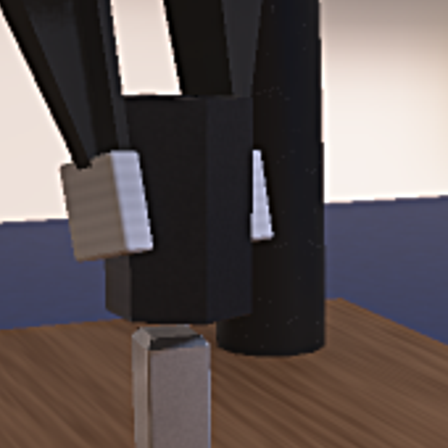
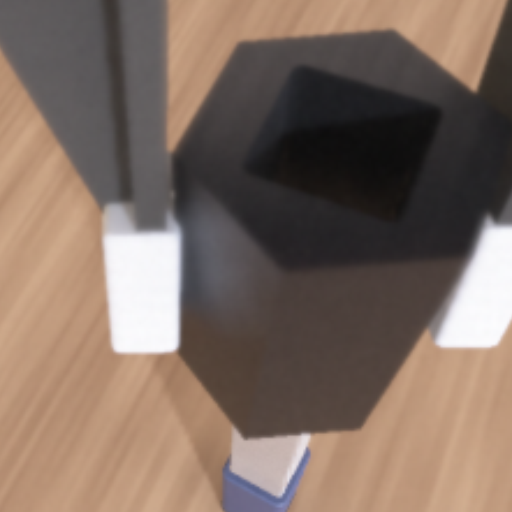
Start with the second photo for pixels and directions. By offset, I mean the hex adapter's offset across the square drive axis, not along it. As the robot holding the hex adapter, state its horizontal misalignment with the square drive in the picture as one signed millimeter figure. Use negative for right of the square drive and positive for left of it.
+1.0 mm
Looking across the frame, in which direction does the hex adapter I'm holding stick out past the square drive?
To the left.
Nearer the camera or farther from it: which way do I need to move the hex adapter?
Farther from it.
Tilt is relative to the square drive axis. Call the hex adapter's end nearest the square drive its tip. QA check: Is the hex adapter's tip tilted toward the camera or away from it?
The tip is tilted 2° toward the camera.
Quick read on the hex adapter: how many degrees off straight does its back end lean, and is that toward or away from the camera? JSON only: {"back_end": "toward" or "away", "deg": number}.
{"back_end": "away", "deg": 2}
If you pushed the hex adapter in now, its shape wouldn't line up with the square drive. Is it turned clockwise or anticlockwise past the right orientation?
It's turned anticlockwise past it.
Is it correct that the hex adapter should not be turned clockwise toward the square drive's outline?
No
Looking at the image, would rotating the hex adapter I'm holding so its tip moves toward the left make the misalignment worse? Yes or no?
Yes
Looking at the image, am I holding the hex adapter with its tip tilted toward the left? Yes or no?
Yes
